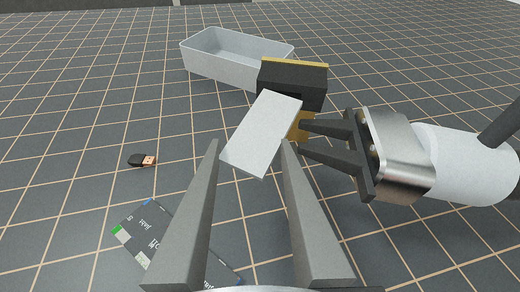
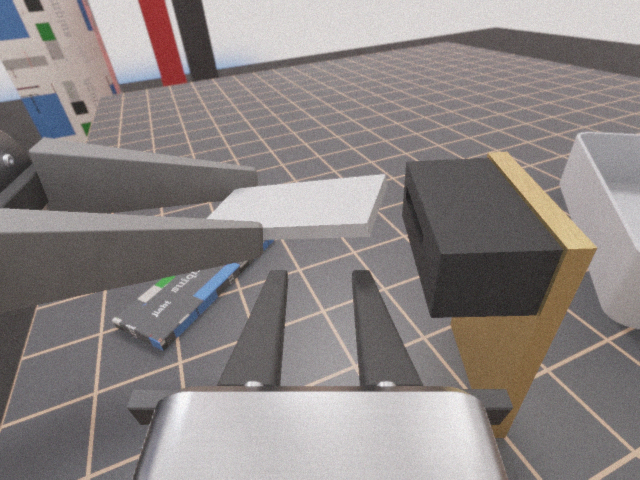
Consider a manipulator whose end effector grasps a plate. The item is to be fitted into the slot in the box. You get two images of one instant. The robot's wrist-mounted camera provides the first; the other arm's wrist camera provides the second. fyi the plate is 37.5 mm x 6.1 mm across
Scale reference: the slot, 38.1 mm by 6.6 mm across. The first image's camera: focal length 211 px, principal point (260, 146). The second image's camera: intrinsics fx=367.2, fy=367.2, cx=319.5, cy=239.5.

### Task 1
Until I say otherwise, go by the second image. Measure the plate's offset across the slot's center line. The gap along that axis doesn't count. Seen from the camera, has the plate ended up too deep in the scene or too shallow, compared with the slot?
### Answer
Too shallow

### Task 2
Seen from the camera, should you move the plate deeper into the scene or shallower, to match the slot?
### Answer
Deeper

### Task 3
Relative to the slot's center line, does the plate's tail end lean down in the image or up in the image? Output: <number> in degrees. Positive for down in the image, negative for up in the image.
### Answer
1

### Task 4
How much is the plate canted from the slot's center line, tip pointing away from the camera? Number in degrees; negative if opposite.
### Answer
-20

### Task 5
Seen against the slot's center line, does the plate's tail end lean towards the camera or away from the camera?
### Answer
away

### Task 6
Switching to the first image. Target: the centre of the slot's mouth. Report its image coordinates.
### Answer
(281, 94)

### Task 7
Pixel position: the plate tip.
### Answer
(282, 96)

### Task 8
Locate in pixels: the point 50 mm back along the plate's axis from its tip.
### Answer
(257, 139)

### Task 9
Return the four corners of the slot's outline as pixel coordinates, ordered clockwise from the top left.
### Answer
(262, 88), (301, 93), (300, 99), (262, 94)

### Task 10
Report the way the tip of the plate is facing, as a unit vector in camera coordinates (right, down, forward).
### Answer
[0.45, -0.78, 0.43]

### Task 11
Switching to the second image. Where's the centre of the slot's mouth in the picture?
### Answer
(413, 215)

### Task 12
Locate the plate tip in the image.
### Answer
(378, 202)

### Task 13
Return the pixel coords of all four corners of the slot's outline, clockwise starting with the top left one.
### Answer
(406, 185), (423, 235), (421, 249), (405, 198)

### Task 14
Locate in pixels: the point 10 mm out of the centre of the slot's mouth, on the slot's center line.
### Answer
(389, 216)

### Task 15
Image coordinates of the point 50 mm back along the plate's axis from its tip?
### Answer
(270, 210)

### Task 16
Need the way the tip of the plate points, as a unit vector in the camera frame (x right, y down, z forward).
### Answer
[0.91, -0.02, -0.40]

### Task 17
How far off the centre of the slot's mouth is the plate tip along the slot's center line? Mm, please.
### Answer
14.9 mm

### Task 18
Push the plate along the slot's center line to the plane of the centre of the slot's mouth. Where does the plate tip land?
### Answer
(416, 201)

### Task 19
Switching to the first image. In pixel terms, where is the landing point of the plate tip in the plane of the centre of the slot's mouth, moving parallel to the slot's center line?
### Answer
(284, 87)
